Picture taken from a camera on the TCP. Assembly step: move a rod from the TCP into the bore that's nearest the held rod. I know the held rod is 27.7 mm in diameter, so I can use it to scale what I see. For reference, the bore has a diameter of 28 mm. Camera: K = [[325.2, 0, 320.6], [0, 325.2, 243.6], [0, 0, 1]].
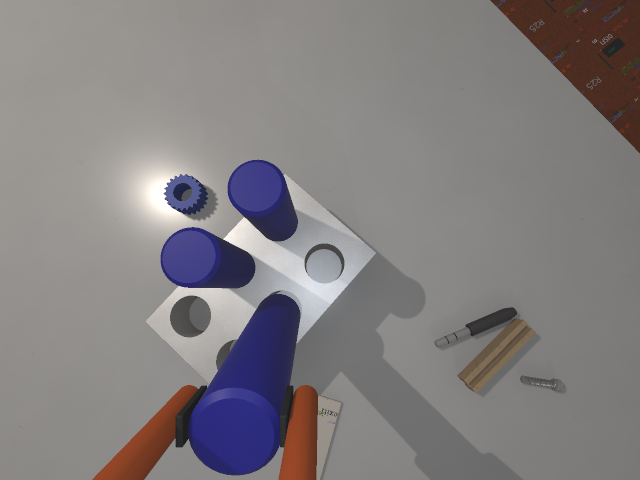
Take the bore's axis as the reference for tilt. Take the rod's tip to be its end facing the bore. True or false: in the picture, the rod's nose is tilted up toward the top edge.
True
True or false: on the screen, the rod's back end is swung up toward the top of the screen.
False
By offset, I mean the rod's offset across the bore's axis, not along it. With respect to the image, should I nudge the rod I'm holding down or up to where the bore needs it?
up
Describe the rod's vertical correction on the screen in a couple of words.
Move it up
